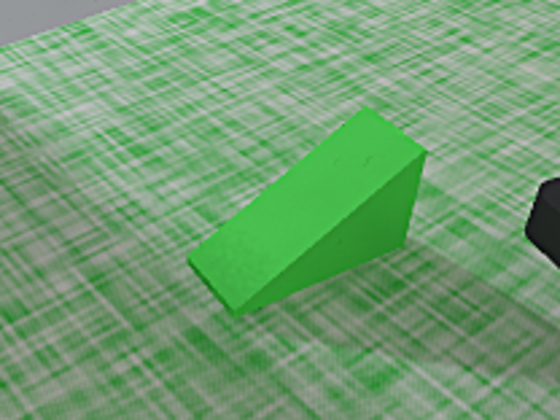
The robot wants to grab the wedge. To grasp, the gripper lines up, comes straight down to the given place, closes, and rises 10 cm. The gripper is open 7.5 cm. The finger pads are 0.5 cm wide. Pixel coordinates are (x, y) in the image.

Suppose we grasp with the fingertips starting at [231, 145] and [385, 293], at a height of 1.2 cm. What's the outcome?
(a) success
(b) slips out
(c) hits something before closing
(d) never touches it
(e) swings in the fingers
a
